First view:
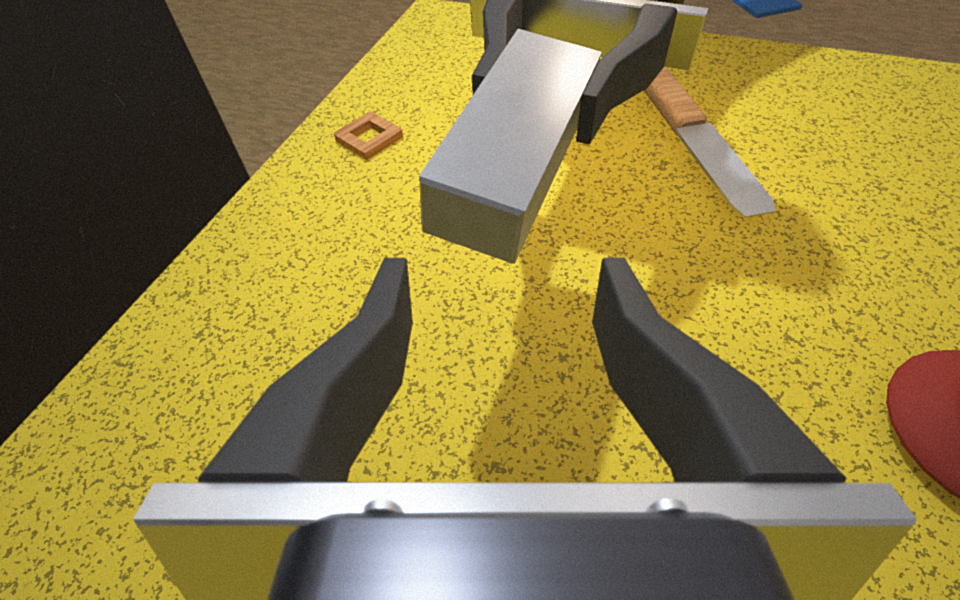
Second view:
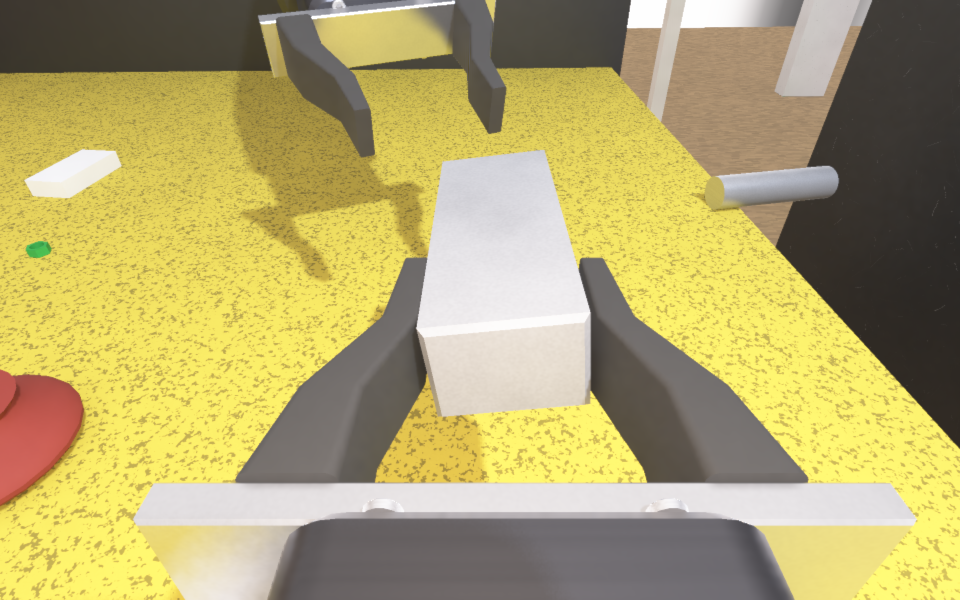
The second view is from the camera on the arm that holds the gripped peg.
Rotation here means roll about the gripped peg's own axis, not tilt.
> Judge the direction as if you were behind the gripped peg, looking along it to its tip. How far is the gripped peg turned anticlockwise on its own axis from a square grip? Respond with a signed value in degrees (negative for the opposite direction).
7

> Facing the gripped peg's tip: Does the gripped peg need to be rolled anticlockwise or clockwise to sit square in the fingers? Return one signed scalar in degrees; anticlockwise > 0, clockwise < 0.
7

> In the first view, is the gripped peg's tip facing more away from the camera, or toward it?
Toward

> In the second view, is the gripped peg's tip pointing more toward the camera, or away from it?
Away

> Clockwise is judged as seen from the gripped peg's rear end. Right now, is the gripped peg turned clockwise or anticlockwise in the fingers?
Anticlockwise
